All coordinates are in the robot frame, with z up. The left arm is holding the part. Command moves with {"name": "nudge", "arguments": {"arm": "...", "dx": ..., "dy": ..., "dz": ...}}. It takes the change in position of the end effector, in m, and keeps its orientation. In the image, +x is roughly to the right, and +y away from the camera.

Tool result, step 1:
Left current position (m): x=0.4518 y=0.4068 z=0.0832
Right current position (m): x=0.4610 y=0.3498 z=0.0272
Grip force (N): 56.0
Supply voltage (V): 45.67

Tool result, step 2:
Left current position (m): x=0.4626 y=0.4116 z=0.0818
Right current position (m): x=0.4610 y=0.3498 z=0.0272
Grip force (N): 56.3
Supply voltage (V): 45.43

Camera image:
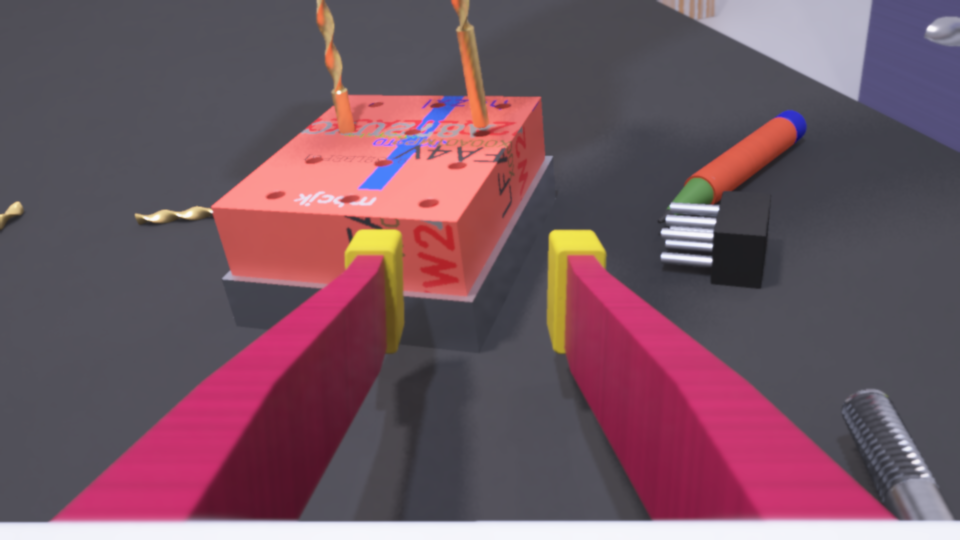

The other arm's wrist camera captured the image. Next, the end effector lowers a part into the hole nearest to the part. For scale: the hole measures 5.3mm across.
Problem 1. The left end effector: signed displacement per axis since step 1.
x=0.0108 y=0.0048 z=-0.0014
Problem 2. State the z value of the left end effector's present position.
0.0818
